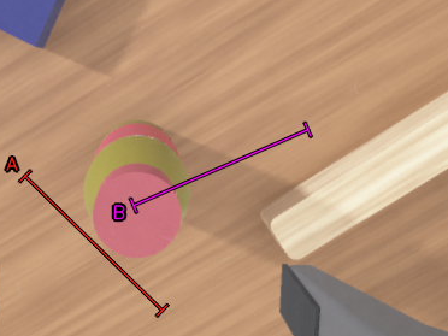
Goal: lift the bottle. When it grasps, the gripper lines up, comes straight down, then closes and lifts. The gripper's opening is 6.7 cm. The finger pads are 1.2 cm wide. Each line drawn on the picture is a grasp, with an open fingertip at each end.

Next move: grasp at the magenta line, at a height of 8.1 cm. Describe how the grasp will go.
A finger hits the bottle on the way in.
